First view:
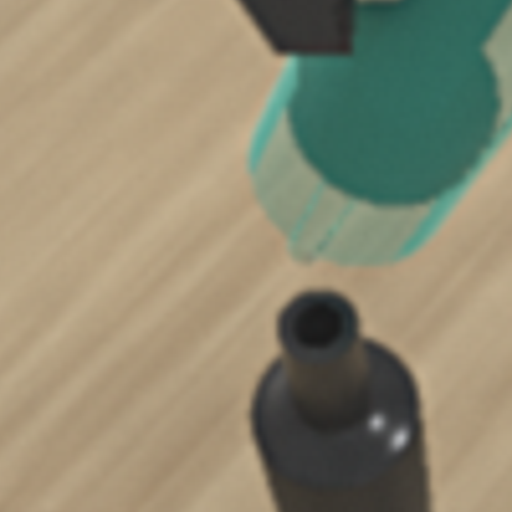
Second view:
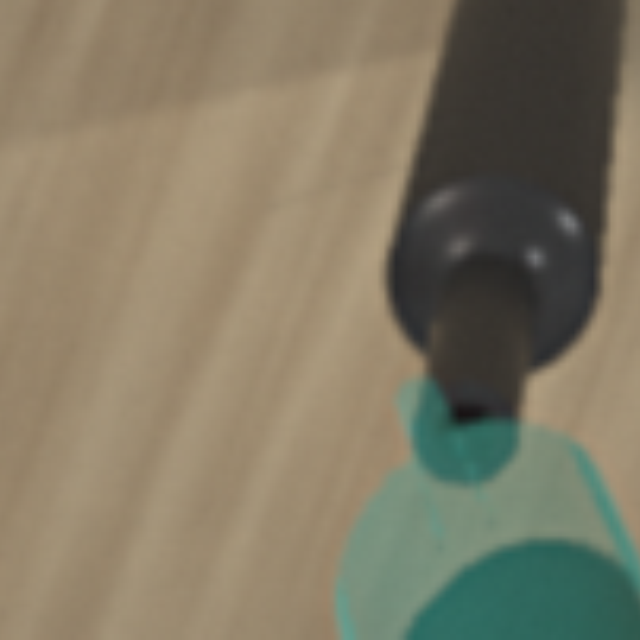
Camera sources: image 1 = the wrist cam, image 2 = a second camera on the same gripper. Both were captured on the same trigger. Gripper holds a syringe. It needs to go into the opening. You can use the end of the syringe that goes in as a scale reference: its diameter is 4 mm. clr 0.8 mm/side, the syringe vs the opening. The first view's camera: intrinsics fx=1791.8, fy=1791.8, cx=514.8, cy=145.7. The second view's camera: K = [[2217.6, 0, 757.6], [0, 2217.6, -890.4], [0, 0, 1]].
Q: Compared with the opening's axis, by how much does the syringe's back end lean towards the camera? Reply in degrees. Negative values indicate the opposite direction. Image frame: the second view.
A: 5

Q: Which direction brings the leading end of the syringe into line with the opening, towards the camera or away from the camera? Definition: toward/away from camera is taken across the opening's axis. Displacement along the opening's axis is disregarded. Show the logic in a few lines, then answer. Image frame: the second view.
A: The second view: tip at (416,395), opening at (465,434)
The first view: tip at (303,249), opening at (317,325)
Let g be the gap along the axis, d the offset away from the second view's camera, and s the offset to the right in the second view
s ≈ -4.4 mm
In the second view it looks -2.1 mm out along the axis: 0.57 g + 0.82 d + 0.02 s = -2.1
In the first view it looks 8.2 mm out along the axis: 0.46 g - 0.68 d - 0.58 s = 8.2
Solving: g = 4.3 mm, d = -5.4 mm
So: away
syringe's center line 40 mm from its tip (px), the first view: (410,75)
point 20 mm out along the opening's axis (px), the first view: (298,233)
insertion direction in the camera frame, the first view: [0.00, 0.53, 0.85]
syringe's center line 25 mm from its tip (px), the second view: (493,605)
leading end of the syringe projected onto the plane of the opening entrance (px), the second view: (424,362)
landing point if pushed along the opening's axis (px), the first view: (307,269)

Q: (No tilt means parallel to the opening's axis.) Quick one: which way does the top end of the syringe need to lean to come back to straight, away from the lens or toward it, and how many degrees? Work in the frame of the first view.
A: Away from the lens, 10°

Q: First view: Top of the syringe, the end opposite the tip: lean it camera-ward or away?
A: Away
